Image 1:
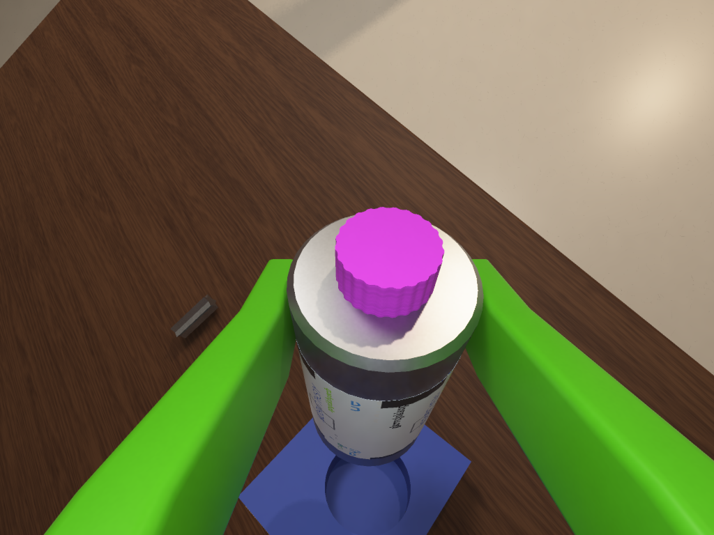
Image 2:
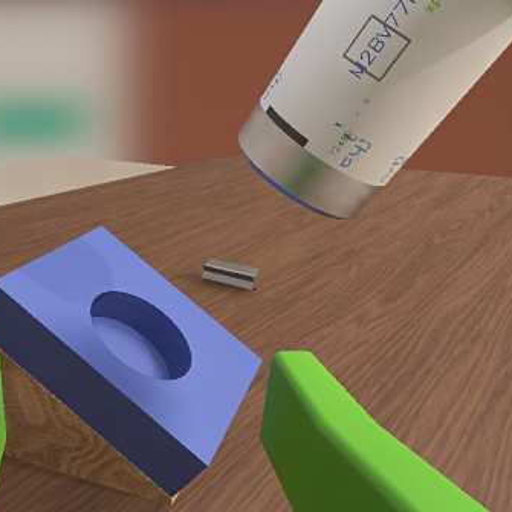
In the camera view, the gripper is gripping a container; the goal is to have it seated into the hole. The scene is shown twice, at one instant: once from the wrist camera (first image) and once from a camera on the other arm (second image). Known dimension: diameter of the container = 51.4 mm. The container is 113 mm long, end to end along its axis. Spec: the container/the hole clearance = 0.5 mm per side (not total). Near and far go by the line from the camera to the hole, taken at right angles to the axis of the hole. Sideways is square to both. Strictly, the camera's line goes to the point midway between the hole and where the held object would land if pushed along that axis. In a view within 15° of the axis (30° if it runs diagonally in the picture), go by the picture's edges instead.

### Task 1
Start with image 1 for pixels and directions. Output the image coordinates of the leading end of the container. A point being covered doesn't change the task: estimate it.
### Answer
(367, 406)

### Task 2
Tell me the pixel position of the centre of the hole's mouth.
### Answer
(367, 484)

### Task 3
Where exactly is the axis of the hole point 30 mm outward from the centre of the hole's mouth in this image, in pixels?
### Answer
(369, 470)

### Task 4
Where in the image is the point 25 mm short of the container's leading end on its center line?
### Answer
(370, 386)

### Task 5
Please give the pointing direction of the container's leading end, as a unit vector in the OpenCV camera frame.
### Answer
[-0.02, 0.62, 0.78]

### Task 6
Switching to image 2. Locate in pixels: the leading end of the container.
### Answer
(295, 177)

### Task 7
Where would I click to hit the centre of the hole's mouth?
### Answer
(142, 333)

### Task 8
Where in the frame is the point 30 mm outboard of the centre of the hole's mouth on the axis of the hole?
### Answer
(181, 284)

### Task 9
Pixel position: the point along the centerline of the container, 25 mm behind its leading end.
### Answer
(344, 112)

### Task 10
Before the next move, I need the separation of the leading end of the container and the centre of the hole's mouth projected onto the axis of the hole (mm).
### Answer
86.7

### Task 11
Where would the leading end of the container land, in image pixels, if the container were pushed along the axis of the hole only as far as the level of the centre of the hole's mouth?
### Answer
(163, 336)

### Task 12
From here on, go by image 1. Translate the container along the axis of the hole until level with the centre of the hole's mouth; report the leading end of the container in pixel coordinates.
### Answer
(363, 463)

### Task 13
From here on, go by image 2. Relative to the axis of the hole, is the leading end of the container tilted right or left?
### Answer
right

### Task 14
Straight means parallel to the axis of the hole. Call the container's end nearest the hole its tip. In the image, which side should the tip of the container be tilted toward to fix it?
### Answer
Left

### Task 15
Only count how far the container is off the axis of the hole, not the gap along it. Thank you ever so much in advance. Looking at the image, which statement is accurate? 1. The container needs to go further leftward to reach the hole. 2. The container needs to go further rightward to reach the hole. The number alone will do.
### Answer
1

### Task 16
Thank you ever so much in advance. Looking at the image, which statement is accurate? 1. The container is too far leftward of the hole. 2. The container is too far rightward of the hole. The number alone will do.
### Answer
2

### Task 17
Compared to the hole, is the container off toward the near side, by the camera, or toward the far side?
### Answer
Toward the far side, 9.2 mm.

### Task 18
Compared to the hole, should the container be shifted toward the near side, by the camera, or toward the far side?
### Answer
Toward the near side, 9.2 mm.

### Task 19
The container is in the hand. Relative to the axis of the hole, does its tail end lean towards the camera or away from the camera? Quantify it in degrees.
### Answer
3.4 degrees towards

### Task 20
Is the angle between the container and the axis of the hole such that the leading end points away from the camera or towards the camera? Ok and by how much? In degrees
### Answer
3.4 degrees away
